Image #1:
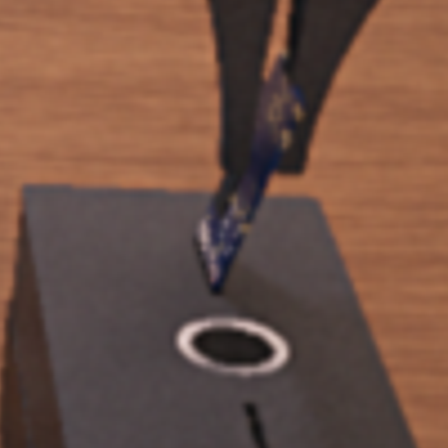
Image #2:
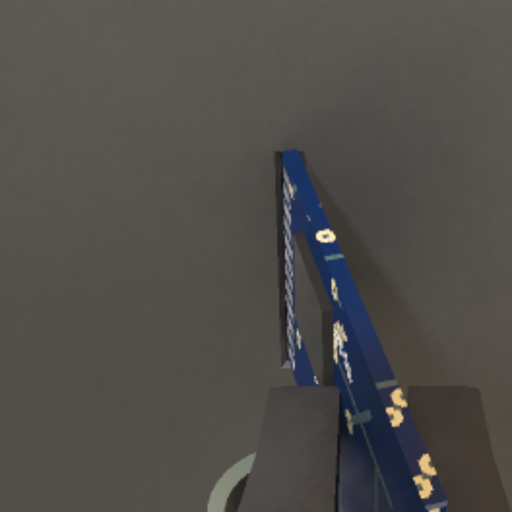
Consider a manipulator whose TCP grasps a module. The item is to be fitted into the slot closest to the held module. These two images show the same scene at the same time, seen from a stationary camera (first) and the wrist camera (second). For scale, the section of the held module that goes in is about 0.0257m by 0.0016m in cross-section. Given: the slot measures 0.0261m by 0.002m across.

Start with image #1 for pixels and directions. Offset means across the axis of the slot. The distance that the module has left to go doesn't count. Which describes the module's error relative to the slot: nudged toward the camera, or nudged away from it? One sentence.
It's nudged away from the camera.
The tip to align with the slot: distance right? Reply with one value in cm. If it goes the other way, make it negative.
+0.03
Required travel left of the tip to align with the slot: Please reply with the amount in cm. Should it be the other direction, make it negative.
-0.03
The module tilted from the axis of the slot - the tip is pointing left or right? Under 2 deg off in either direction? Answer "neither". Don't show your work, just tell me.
left
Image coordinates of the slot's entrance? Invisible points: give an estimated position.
(208, 266)
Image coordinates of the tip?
(208, 261)
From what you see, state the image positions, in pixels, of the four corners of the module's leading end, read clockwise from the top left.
(197, 232), (203, 234), (219, 291), (212, 288)
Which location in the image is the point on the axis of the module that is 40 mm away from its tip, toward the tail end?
(280, 102)
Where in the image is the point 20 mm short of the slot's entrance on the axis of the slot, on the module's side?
(219, 182)
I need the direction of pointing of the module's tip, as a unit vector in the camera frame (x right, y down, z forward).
[-0.33, 0.87, 0.37]
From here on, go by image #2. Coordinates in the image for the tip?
(292, 254)
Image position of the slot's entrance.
(292, 263)
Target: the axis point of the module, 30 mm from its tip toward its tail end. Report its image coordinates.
(367, 467)
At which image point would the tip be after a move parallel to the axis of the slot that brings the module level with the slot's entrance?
(292, 252)
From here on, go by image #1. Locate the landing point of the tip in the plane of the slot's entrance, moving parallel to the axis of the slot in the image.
(208, 263)
